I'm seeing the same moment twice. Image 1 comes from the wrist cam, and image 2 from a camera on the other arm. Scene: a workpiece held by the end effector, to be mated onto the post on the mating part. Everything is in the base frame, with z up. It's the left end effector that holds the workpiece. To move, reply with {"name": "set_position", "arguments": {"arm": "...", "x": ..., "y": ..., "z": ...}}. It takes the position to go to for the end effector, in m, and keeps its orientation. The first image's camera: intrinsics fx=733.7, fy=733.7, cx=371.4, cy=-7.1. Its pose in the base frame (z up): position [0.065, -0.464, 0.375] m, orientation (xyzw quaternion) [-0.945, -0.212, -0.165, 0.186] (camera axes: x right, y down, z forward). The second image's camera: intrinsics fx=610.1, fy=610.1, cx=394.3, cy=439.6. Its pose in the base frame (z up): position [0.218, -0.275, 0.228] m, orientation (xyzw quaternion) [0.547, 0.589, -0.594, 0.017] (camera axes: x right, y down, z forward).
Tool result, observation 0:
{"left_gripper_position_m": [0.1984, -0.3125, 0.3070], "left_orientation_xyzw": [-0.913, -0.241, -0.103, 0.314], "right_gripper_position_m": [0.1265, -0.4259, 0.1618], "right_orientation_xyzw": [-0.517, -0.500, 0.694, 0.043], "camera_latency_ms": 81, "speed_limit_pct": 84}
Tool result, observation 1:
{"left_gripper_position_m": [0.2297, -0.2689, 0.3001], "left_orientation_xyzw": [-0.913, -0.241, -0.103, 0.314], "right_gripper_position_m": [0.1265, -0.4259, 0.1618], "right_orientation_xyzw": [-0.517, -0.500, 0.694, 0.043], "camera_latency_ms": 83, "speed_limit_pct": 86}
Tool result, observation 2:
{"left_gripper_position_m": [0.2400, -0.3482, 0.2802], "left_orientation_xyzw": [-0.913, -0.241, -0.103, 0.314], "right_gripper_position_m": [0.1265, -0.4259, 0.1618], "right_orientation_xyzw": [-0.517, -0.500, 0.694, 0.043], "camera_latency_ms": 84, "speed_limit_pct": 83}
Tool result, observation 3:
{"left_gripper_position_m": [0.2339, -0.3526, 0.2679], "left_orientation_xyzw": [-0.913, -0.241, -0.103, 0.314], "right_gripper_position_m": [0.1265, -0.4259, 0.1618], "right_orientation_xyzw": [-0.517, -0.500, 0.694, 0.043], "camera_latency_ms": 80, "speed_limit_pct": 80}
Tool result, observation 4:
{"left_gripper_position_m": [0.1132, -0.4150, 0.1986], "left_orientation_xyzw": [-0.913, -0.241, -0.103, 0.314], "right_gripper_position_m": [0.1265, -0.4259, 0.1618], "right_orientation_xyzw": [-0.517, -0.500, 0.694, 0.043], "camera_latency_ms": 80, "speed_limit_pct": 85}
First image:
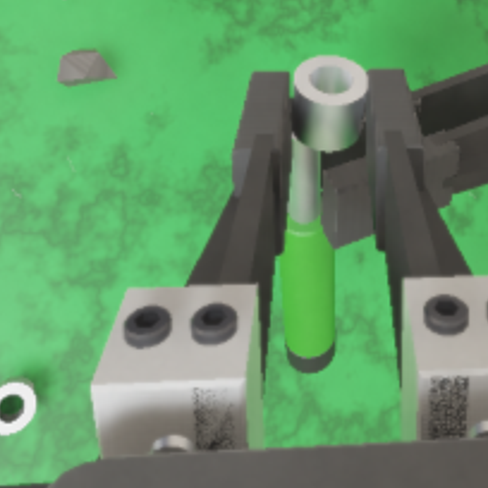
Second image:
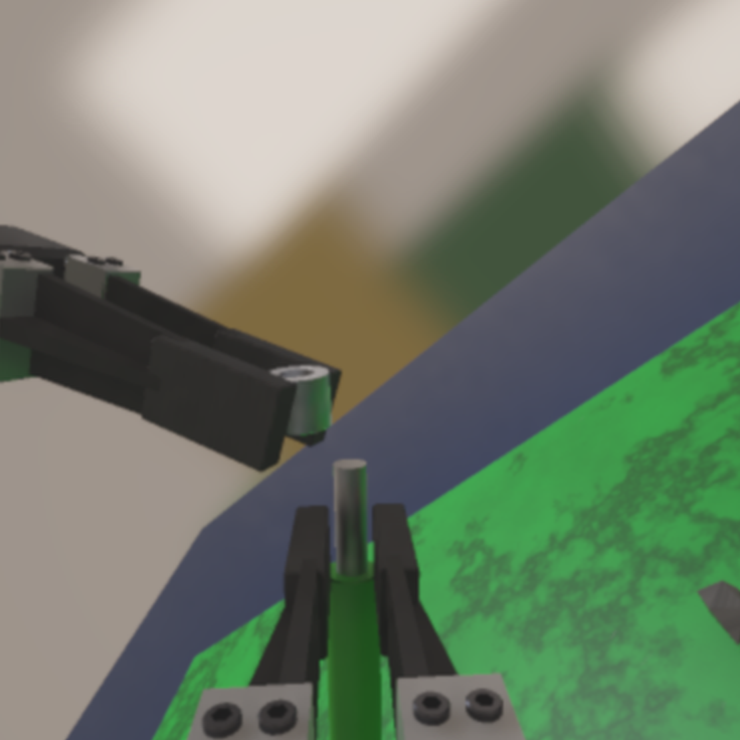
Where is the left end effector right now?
[0.1132, -0.4150, 0.1986]

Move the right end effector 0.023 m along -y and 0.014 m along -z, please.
{"name": "set_position", "arguments": {"arm": "right", "x": 0.1265, "y": -0.4489, "z": 0.1478}}
